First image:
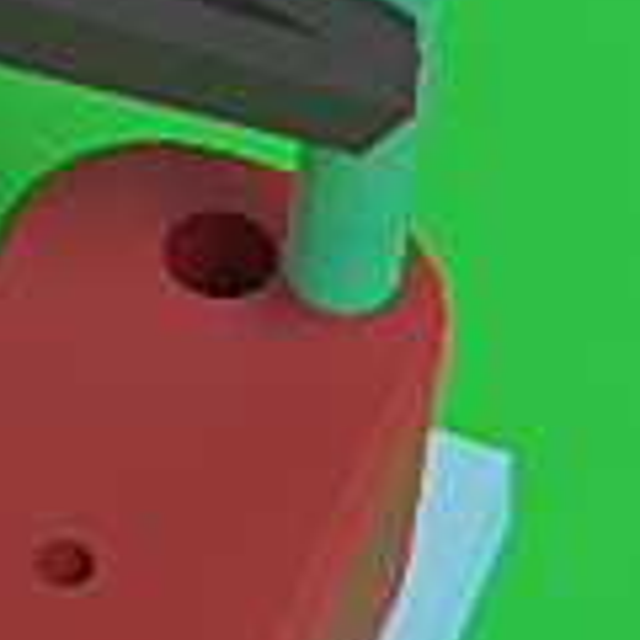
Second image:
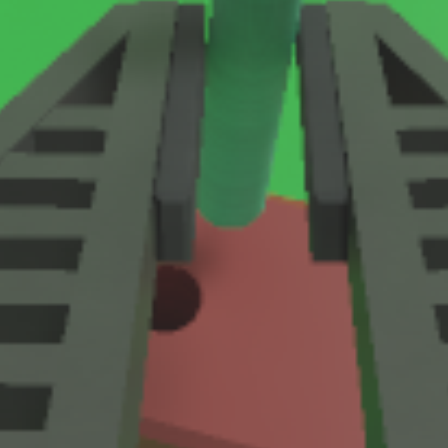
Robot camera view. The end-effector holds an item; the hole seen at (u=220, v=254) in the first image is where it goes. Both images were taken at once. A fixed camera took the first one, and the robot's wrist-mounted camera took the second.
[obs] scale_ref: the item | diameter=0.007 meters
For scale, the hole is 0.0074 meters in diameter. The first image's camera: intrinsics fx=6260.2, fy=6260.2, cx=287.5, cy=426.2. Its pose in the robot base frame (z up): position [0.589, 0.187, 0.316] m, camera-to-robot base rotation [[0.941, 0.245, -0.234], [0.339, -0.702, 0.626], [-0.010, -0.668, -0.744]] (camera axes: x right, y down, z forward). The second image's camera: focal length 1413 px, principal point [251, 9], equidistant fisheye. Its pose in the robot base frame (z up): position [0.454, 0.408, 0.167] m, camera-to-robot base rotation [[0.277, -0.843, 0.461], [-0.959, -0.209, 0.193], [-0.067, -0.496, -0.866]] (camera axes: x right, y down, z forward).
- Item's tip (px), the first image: [341, 263]
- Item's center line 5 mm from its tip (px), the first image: [348, 216]
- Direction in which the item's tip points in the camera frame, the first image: [-0.07, 0.55, 0.83]
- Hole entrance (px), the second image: [165, 298]
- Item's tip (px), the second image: [230, 196]
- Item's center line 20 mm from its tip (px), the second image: [244, 89]
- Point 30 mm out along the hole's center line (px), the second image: [131, 151]
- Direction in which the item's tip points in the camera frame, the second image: [-0.07, 0.57, 0.82]
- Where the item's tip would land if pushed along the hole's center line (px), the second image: [234, 232]
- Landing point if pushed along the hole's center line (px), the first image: [330, 348]
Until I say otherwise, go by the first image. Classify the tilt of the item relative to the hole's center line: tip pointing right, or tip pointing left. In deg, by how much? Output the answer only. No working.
0°
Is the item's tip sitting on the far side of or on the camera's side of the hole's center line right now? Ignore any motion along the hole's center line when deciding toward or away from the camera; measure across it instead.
Camera's side
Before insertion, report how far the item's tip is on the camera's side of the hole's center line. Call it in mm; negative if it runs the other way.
+7
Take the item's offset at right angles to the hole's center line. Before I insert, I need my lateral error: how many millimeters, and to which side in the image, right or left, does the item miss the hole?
8 mm, right
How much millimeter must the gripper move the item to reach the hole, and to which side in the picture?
8 mm to the left
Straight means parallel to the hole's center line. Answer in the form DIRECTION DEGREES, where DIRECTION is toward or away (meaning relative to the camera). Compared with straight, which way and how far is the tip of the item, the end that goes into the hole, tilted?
away 7
